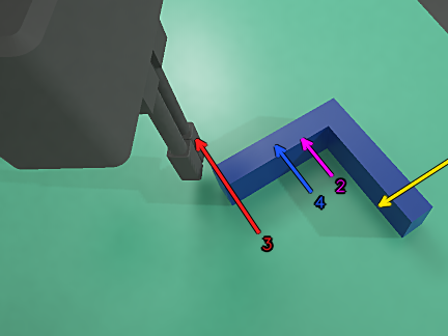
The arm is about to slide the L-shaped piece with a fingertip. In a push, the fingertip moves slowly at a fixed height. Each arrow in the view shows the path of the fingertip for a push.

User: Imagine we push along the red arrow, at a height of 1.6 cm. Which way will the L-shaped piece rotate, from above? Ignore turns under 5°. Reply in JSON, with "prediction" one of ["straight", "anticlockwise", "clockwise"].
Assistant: {"prediction": "clockwise"}
